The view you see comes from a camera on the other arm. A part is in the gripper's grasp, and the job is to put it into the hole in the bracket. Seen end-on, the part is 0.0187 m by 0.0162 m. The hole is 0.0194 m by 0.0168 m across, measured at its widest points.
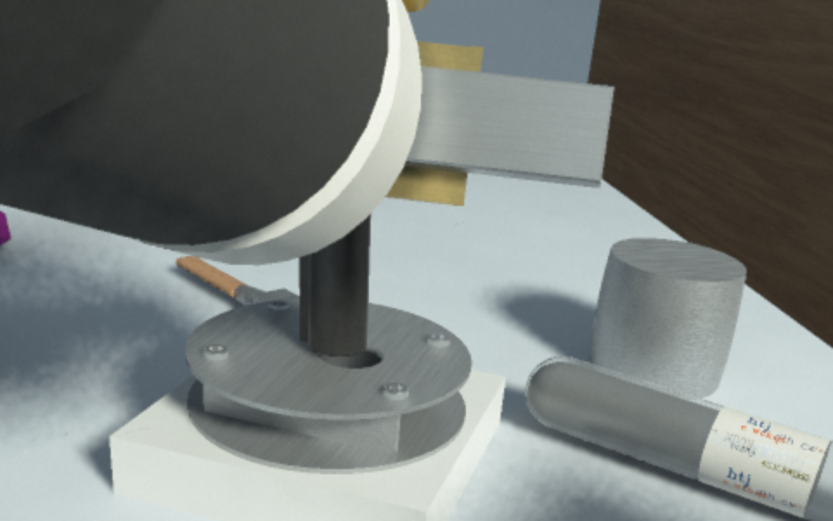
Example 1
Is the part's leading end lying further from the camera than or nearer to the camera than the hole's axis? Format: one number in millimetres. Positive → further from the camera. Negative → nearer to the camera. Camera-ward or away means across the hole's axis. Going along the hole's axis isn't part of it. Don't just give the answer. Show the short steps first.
Lower end at (337, 345), hole at (351, 354)
Gap along the axis ≈ 1.9 mm
Pushed straight in, it lands at (337, 351)
Its miss has a component of 2.2 px further from the camera
Scale that way ≈ 1.46 px/mm
Offset = 2.2 / 1.46 = 1.5 mm
So: 1.5
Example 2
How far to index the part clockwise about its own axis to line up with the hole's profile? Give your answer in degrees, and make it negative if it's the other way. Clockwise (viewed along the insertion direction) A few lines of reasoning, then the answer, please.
Across its lower end, its midline runs from (307, 339) to (369, 351)
Matched to the hole, that would run from (306, 339) to (369, 351)
So it's rolled about 2° clockwise
So: -2
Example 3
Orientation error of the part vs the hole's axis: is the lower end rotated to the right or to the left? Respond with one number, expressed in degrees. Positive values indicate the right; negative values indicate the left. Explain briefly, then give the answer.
Lower end at (337, 345)
20 mm back along its center line: (338, 277)
If it were straight, that would be at (340, 277)
The difference has a component of 2.1 px to the left
At about 3.77 px/mm, that's 2.1 / 3.77 = 0.6 mm
Its back end leans asin(0.6 / 20) = 2° that way, so its lower end points to the right
So: 2
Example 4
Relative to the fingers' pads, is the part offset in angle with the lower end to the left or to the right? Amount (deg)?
0°
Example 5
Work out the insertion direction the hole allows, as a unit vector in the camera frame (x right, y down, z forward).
[-0.12, 0.89, 0.45]
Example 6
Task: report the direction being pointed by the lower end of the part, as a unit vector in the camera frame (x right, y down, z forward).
[-0.09, 0.89, 0.46]
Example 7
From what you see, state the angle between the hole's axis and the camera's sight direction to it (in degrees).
66°
